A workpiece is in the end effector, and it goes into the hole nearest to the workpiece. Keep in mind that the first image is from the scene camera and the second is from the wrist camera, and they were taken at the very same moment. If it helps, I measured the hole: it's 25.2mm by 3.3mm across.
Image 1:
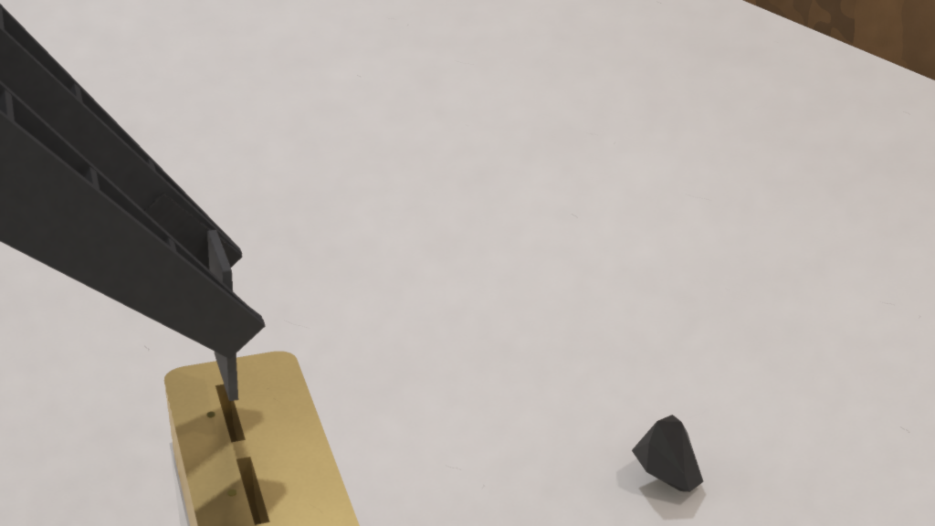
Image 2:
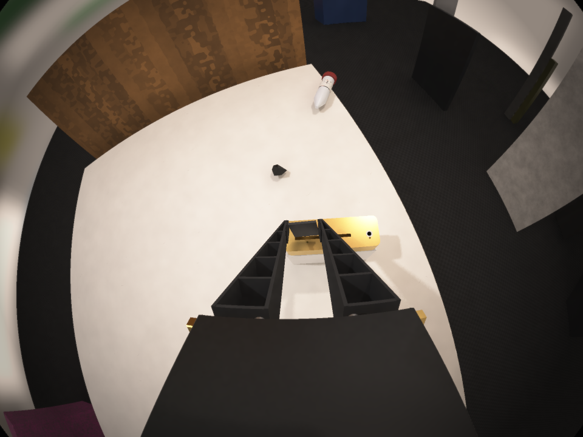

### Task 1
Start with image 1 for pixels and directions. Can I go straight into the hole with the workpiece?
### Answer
Not yet. Swing the workpiece's rear end 2.9° left and 4.5° towards the camera, pivoting on its lower end. Then push it straight in.
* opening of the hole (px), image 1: (230, 412)
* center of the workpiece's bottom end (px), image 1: (226, 377)
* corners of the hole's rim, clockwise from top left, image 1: (215, 385), (228, 383), (245, 439), (231, 442)
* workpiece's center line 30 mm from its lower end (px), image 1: (219, 257)
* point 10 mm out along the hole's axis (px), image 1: (225, 375)
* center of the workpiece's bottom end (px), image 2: (306, 235)
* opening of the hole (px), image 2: (307, 237)
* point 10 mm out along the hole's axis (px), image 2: (306, 235)
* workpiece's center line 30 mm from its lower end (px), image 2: (302, 223)
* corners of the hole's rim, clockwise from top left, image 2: (294, 237), (319, 235), (319, 238), (294, 240)
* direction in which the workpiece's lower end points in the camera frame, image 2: [0.20, 0.40, 0.90]
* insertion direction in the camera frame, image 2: [0.13, 0.35, 0.93]
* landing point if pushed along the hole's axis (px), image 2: (307, 237)
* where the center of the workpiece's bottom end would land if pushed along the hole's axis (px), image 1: (230, 412)
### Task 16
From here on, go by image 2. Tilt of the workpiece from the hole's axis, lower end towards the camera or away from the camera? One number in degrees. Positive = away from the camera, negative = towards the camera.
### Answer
-4.0
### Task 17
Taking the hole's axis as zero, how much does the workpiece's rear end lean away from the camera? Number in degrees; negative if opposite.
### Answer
4.0
